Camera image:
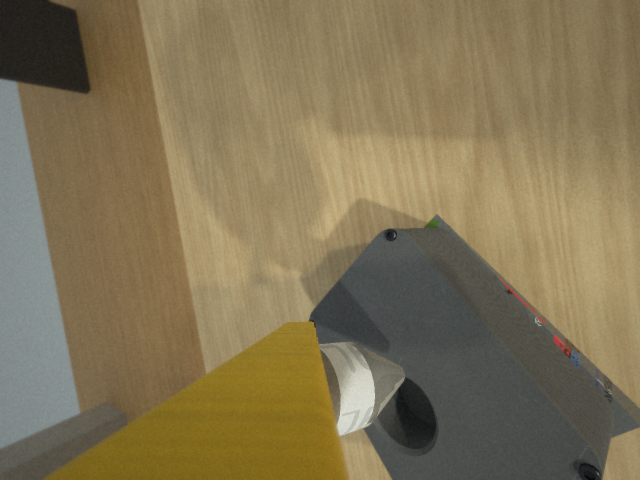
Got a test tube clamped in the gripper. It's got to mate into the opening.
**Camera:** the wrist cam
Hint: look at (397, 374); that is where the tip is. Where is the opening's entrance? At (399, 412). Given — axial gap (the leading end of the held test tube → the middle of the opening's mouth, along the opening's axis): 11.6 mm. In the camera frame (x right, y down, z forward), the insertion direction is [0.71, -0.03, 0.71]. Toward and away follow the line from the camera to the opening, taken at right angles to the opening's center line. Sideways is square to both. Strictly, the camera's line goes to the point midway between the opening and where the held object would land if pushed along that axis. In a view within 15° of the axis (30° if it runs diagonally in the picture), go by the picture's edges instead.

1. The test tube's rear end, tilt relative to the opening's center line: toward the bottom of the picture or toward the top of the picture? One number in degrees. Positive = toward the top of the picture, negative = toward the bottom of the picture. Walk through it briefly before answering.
Tip at (397, 374)
30 mm back along its center line: (342, 385)
If it were straight, that would be at (350, 401)
The difference has a component of 18.1 px toward the top of the picture
At about 3.12 px/mm, that's 18.1 / 3.12 = 5.8 mm
Its rear end leans asin(5.8 / 30) = 11° that way, so its tip points toward the bottom of the picture
So: 11
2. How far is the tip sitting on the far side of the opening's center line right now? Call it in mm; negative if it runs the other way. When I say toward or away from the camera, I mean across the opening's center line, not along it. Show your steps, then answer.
Tip at (397, 374), opening at (399, 412)
Gap along the axis ≈ 11.6 mm
Pushed straight in, it lands at (412, 365)
Its miss has a component of 35.9 px to the near side
Scale that way ≈ 1.76 px/mm
Offset = 35.9 / 1.76 = 20.4 mm
So: -20.4
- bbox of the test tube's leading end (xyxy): [390, 364, 404, 383]
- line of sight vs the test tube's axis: 41°
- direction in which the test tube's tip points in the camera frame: [0.79, 0.11, 0.61]
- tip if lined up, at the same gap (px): (384, 423)
